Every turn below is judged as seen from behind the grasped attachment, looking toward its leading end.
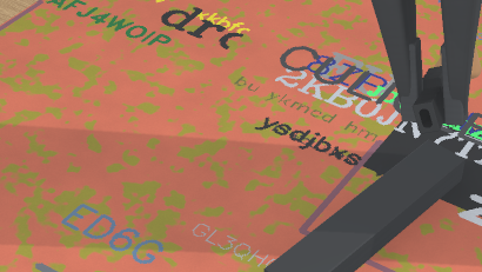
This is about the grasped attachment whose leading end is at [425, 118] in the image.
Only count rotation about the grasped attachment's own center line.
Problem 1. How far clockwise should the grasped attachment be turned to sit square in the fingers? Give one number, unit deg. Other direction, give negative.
-13
